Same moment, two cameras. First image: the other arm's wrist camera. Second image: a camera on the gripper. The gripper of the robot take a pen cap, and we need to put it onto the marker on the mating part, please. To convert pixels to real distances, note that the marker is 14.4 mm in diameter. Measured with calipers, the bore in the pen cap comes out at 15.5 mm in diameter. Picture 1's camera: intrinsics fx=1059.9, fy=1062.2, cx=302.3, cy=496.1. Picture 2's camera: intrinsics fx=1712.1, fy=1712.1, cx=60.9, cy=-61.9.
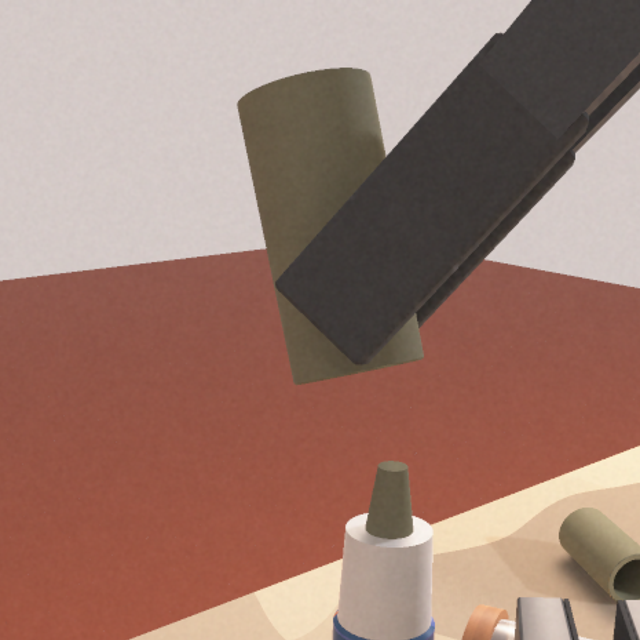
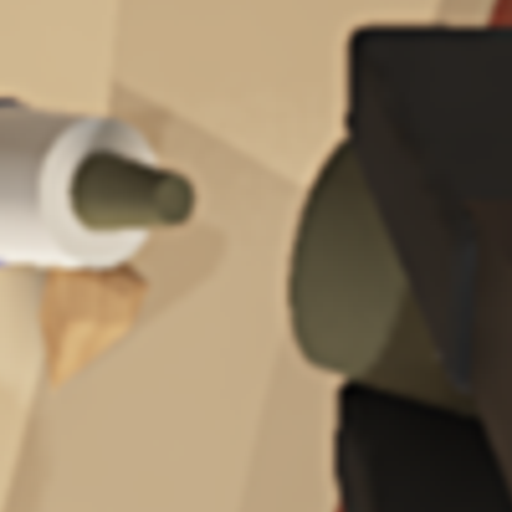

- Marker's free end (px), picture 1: [392, 466]
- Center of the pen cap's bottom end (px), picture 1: [359, 372]
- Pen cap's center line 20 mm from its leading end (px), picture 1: [331, 233]
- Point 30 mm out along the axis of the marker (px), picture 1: [405, 256]
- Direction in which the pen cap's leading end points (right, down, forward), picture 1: [0.20, 0.97, 0.12]
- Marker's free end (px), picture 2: [176, 199]
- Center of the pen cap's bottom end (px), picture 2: [345, 246]
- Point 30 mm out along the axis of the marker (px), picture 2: [465, 230]
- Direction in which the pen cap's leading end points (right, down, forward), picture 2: [-0.80, -0.12, 0.58]
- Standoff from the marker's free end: 12 mm
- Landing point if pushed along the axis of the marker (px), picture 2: [238, 233]
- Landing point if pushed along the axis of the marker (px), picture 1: [355, 452]
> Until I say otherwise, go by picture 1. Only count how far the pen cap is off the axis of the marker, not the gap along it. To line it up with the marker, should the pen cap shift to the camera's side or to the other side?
the camera's side
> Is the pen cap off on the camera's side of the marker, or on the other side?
the other side
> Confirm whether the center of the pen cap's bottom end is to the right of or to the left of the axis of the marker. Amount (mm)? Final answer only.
6 mm left
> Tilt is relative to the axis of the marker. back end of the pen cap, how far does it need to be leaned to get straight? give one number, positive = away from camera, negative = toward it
-14.6°
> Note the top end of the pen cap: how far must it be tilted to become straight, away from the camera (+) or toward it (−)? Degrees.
-14.6°
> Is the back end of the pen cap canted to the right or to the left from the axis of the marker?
Left
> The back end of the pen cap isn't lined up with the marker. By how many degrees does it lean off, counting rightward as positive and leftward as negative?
-14.0°
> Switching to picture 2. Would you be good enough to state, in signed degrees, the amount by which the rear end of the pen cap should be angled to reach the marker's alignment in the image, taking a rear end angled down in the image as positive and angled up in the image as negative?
-6.7°
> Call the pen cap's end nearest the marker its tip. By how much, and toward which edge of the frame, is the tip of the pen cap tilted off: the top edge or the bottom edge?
6.7° toward the top edge
